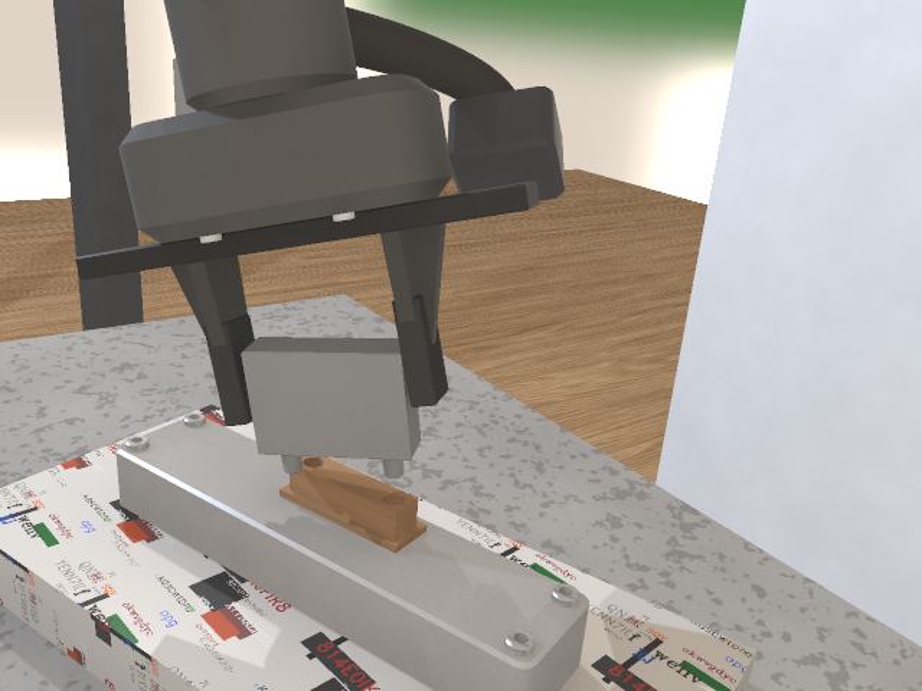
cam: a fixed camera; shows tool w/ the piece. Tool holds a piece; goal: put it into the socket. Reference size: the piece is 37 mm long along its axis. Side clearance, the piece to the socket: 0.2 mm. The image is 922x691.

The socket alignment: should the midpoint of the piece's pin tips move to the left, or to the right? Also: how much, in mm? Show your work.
Lower end at [343, 472], socket at [352, 479]
Gap along the axis ≈ 2.4 mm
Pushed straight in, it lands at [343, 480]
Its miss has a component of 9.3 px to the left
Scale that way ≈ 3.74 px/mm
Offset = 9.3 / 3.74 = 2.5 mm
=> 2.5 mm right

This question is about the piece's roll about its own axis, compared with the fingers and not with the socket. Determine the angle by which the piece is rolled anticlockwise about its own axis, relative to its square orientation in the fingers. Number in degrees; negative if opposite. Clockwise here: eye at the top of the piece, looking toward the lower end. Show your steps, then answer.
Across its lower end, its midline runs from [284, 469] to [403, 475]
Square in the fingers, that would run from [284, 470] to [403, 475]
So it's rolled about 0°
=> 0

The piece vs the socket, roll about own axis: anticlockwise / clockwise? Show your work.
Across its lower end, its midline runs from [284, 469] to [403, 475]
Matched to the socket, that would run from [298, 457] to [392, 488]
So it's rolled about 24° anticlockwise
=> Anticlockwise

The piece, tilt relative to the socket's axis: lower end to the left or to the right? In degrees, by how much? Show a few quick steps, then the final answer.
Lower end at [343, 472]
30 mm back along its center line: [329, 370]
If it were straight, that would be at [346, 370]
The difference has a component of 16.8 px to the left
At about 3.96 px/mm, that's 16.8 / 3.96 = 4.2 mm
Its top leans asin(4.2 / 30) = 8° that way, so its lower end points to the right
=> 8° right

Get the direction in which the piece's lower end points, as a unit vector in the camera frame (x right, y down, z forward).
[0.06, 0.93, 0.37]
